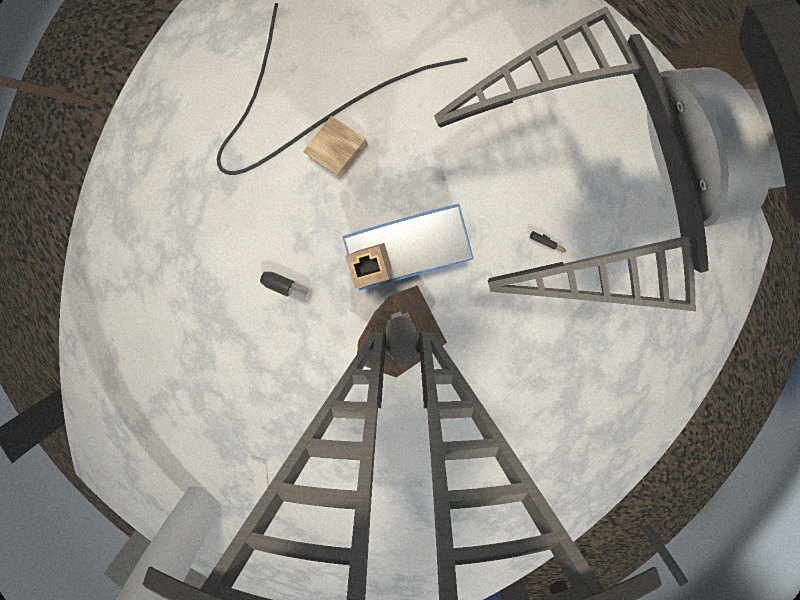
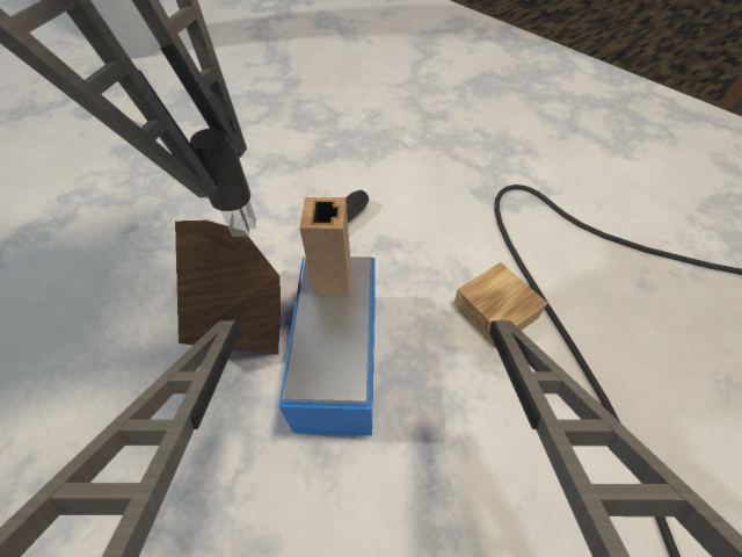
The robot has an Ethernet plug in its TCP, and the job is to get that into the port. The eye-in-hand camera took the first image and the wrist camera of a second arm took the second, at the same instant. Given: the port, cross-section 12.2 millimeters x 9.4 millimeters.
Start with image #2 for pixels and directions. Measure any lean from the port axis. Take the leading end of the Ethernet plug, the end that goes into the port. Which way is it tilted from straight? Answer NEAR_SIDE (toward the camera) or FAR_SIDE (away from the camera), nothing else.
FAR_SIDE
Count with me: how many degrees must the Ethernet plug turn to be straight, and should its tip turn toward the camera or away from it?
3 degrees, toward the camera.
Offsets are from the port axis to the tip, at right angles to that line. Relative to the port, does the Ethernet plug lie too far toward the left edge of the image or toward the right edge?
It lies too far toward the left edge.
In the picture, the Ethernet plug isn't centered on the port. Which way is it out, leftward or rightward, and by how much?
Leftward, 32.6 mm
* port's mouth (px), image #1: [366, 267]
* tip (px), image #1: [399, 322]
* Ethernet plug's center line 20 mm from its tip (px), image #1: [401, 334]
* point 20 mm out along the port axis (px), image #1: [361, 273]
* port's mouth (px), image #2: [323, 212]
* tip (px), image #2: [242, 225]
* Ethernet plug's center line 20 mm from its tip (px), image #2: [227, 188]
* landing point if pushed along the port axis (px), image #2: [242, 226]
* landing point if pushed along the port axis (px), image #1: [399, 322]
